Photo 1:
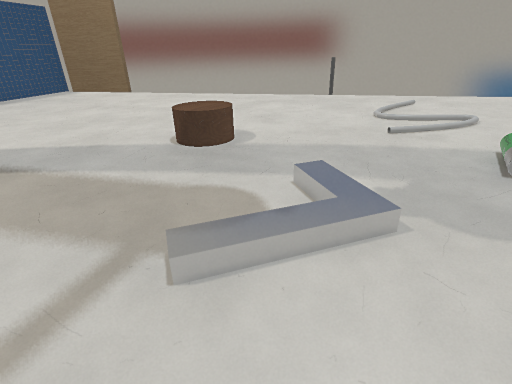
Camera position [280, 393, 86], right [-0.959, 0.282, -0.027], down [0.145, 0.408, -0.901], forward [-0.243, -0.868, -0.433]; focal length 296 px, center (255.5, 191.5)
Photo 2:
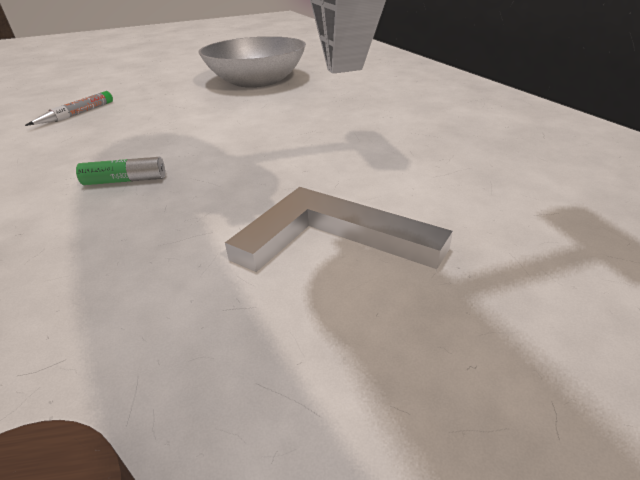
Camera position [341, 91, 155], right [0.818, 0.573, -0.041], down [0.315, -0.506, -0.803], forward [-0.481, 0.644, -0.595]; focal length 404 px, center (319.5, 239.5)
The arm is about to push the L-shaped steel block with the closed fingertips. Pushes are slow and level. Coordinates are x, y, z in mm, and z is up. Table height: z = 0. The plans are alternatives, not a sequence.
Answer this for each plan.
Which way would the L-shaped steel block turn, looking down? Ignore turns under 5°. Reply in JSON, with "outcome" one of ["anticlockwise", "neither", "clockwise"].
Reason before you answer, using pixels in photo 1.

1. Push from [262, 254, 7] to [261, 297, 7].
Center of mass: [303, 213]
Path: [218, 215] to [240, 264]
Looking along the push, its line passes 43 mm right of the center of mass.
Pushing on the right turns it counterclockwise.
Answer: {"outcome": "anticlockwise"}

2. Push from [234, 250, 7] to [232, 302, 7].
Center of mass: [303, 213]
Path: [267, 203] to [310, 257]
Looking along the push, its line passes 14 mm right of the center of mass.
Pushing on the right turns it counterclockwise.
Answer: {"outcome": "anticlockwise"}

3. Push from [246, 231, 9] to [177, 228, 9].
Center of mass: [303, 213]
Path: [238, 189] to [336, 173]
Looking along the push, its line passes 37 mm left of the center of mass.
Pushing on the left turns it clockwise.
Answer: {"outcome": "clockwise"}
